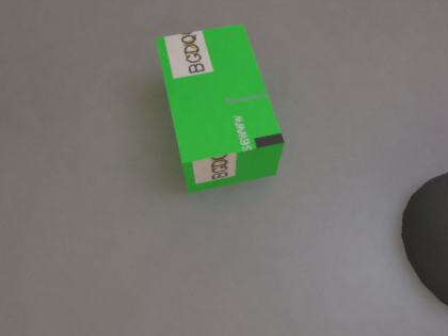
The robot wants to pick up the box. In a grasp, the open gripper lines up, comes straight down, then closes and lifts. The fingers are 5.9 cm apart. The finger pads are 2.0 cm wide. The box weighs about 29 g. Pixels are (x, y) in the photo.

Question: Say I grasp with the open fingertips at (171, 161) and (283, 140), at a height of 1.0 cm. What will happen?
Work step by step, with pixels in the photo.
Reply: Way in: clear.
The fingers overlap it by 2.3 cm from their tips.
Width at the pads: 4.6 cm
Once gripped, the pads press on it head-on.
Weight: about 29 g
Center of mass: (216, 107), 2.3 cm horizontally from the middle of where it's gripped
The pads can hold that.
Answer: It's held firmly, and lifts cleanly.
